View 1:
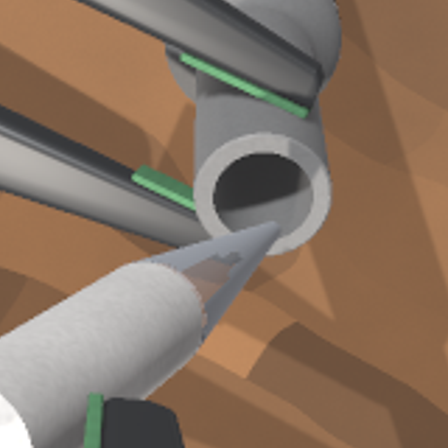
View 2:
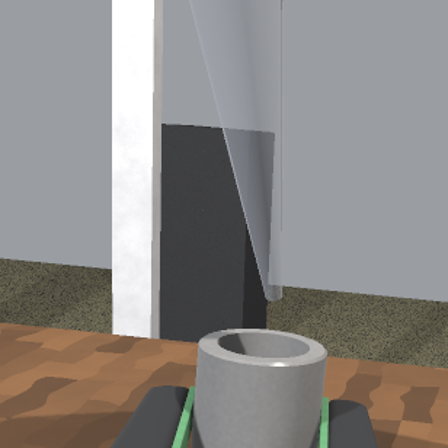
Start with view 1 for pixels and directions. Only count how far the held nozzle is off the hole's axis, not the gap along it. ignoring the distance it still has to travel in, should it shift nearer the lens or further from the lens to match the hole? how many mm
nearer the lens, 1 mm

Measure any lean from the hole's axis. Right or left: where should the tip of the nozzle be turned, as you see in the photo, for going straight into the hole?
left

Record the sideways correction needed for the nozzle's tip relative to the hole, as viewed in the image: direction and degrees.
Left, 16°

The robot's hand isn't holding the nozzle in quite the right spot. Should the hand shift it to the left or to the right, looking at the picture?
It should shift it to the left.

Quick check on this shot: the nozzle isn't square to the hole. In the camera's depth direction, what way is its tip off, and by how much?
Away from the camera, 19°
